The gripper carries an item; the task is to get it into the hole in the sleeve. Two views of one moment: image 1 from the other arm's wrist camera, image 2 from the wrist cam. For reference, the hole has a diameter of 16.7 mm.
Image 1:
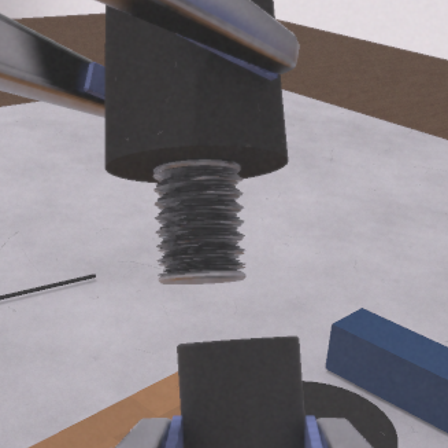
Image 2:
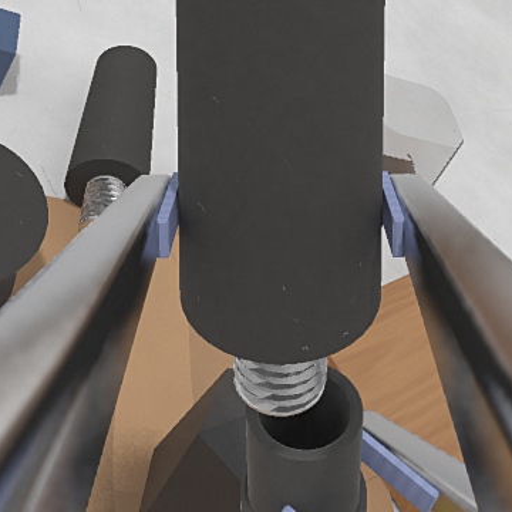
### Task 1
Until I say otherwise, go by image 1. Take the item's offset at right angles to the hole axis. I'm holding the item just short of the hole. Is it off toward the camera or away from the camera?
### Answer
It's off away from the camera.

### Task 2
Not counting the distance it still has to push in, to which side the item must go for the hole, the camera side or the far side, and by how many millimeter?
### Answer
To the camera side, 1 mm.

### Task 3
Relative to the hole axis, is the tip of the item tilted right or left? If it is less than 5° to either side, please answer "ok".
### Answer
ok

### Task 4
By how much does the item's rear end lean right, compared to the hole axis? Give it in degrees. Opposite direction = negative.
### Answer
1.0

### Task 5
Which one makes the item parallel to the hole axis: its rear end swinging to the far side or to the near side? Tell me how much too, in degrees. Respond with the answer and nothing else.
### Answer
0.4° to the near side

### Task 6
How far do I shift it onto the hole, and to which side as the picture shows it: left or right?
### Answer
5 mm to the right

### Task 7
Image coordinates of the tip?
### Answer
(202,281)

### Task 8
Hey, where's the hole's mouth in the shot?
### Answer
(237,340)

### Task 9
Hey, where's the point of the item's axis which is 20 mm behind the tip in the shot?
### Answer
(197,169)

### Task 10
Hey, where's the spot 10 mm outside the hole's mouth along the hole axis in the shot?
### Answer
(234,282)

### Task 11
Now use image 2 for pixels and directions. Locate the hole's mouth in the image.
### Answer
(304,406)

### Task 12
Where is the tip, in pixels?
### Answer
(280,380)

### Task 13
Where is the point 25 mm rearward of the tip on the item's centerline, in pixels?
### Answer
(280,263)

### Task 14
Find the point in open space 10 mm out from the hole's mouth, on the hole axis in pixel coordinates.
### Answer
(304,365)

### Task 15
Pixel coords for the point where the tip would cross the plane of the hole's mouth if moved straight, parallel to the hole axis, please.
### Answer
(280,424)

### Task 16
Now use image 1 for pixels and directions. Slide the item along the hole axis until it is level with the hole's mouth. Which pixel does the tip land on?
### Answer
(206,342)

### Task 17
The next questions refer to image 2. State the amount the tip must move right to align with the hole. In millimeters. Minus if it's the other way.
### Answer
4
